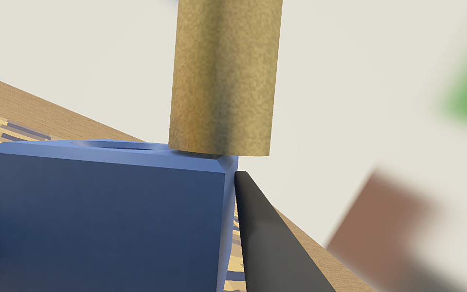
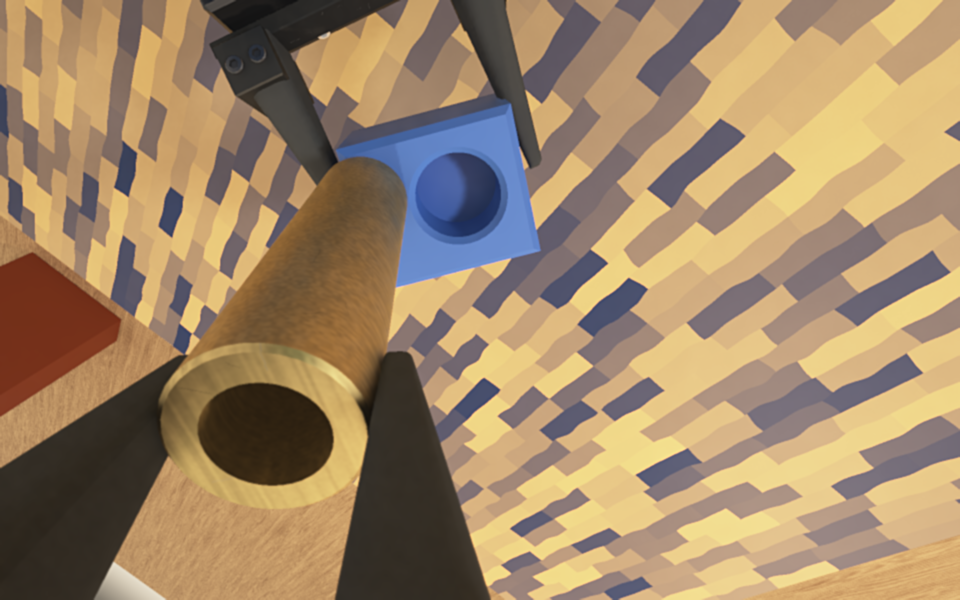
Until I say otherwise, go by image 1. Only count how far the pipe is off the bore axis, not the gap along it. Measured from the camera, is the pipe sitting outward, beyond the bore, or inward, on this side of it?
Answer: Inward
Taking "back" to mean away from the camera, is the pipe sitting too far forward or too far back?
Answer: too far forward
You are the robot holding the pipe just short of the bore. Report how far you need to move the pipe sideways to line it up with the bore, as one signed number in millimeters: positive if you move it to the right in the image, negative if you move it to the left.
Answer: -26 mm
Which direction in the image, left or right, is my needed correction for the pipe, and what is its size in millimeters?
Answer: Left, 26 mm
